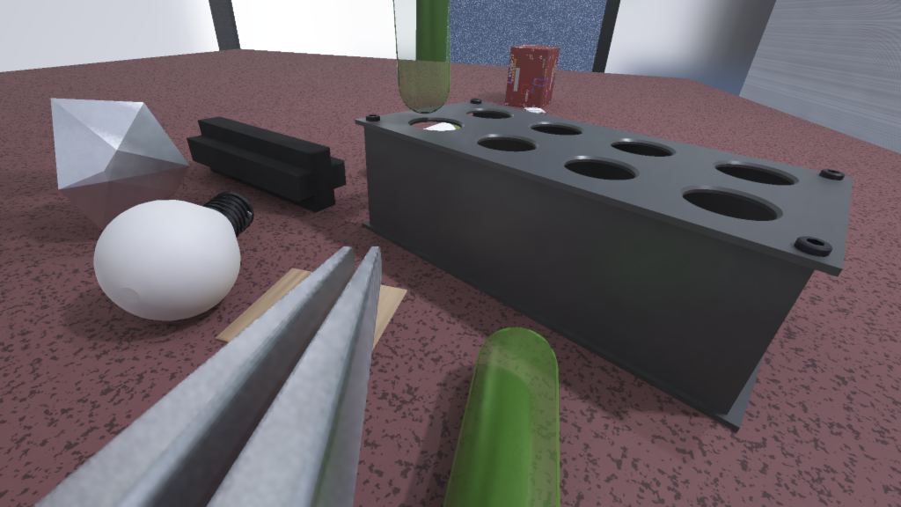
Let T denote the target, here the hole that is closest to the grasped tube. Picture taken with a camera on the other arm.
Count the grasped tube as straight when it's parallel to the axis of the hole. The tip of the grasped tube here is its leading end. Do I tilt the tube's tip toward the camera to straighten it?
Yes.

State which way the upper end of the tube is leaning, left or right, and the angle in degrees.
Left, 3 degrees

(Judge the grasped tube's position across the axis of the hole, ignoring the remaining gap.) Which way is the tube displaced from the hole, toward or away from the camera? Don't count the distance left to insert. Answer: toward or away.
away

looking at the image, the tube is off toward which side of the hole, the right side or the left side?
the left side
